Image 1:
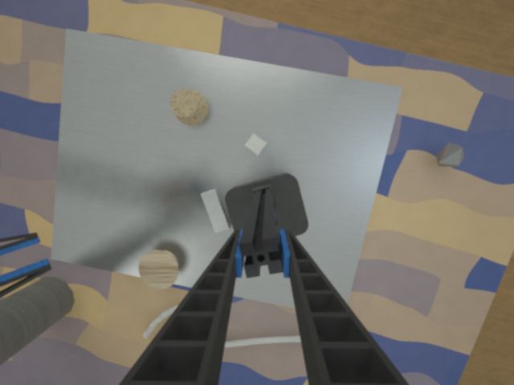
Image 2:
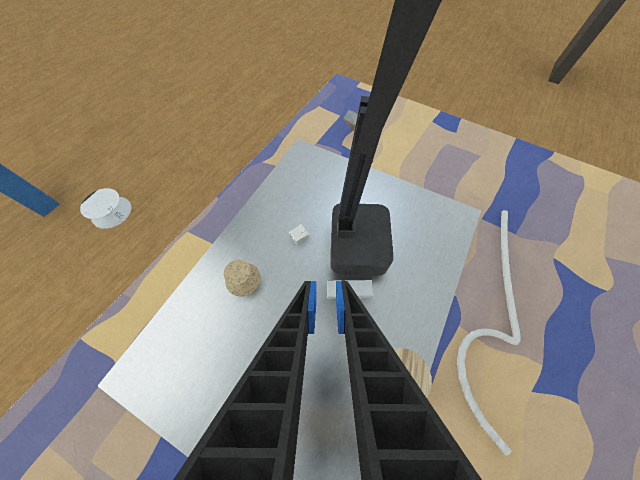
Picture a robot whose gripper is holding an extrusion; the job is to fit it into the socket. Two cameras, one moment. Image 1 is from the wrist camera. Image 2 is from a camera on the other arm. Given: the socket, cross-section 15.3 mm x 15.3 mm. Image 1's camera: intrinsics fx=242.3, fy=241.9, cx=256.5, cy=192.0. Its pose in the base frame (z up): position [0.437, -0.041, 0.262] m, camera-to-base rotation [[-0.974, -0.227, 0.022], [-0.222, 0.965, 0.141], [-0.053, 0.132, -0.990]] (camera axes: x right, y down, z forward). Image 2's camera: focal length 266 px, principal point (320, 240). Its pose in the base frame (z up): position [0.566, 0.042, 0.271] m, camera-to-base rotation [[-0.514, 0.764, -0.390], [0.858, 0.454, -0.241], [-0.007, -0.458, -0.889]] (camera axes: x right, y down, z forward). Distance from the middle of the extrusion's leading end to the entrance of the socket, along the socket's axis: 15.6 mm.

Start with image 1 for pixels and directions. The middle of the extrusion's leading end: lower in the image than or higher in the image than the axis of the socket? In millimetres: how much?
Higher, 1.7 mm
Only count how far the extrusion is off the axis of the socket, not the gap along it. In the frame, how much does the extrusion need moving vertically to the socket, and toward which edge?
1.7 mm, toward the bottom edge
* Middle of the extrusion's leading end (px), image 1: (265, 198)
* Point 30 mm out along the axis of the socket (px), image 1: (262, 202)
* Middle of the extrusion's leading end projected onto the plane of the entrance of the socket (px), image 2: (345, 221)
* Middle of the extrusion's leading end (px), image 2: (346, 213)
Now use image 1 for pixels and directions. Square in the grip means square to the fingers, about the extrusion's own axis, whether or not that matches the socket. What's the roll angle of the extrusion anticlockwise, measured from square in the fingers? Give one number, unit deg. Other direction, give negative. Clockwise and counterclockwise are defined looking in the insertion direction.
11
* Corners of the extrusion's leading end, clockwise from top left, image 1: (255, 191), (272, 187), (275, 204), (258, 207)
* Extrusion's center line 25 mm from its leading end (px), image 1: (264, 204)
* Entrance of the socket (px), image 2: (346, 223)
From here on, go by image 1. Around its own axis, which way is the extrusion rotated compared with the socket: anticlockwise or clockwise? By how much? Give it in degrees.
Clockwise, 4°
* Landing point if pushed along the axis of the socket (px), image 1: (265, 195)
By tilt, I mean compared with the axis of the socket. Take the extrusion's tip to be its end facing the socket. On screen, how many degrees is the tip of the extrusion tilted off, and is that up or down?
3°, up
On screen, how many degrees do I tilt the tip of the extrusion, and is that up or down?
3°, down
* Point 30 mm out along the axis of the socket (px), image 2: (349, 207)
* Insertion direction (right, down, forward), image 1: [0.05, -0.13, 0.99]
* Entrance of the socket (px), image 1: (263, 197)
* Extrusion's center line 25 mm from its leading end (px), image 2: (350, 198)
